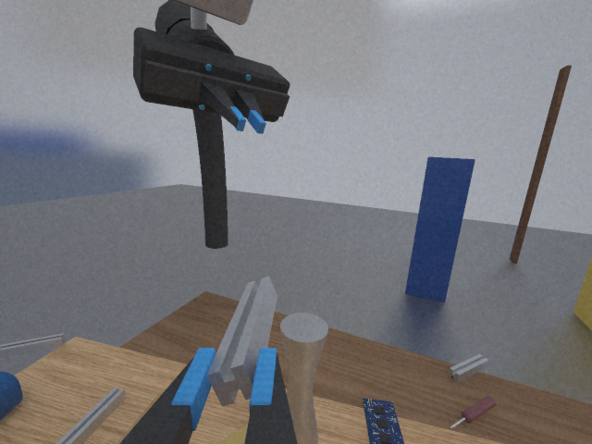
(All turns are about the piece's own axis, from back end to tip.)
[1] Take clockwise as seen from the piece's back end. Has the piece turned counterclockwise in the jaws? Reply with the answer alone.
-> yes
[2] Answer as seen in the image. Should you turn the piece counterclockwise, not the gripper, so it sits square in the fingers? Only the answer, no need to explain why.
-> no
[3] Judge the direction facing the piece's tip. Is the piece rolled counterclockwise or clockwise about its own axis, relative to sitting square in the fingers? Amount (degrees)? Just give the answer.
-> clockwise, 19.7°
